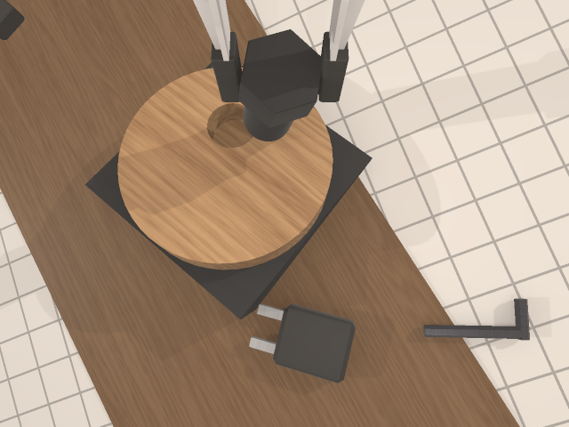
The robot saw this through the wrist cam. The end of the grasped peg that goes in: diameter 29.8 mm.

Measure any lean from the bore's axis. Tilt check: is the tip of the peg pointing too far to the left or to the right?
left
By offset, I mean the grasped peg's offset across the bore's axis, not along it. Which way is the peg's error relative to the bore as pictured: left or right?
Right
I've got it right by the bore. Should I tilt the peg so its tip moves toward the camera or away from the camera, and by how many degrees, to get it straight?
Tip toward the camera, 14°
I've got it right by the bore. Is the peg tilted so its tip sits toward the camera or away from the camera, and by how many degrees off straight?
Tip away from the camera, 14°
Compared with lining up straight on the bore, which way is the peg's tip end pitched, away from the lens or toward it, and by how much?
Away from the lens, 14°
